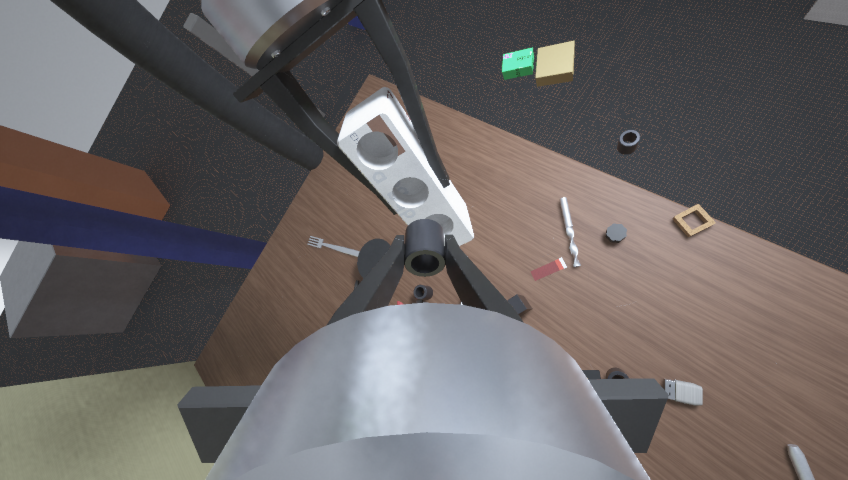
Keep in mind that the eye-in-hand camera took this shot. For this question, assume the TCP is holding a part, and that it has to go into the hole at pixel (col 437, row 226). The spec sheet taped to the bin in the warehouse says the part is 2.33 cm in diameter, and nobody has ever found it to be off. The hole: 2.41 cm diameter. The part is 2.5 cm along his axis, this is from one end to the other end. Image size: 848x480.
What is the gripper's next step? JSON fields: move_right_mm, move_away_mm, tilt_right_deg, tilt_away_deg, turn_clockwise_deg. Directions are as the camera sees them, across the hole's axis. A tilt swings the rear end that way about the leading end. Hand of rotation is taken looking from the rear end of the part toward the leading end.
{"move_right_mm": 8.9, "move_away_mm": 21.8, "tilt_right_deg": 3, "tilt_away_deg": 0, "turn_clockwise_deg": 0}
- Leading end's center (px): (424, 233)
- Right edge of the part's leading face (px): (443, 231)
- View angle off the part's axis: 42.5 degrees
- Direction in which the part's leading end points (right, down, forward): [-0.03, -0.69, 0.72]
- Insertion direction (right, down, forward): [-0.07, -0.68, 0.73]
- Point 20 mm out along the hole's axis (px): (439, 245)
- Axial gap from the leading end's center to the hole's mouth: 30 mm
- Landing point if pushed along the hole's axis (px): (421, 204)
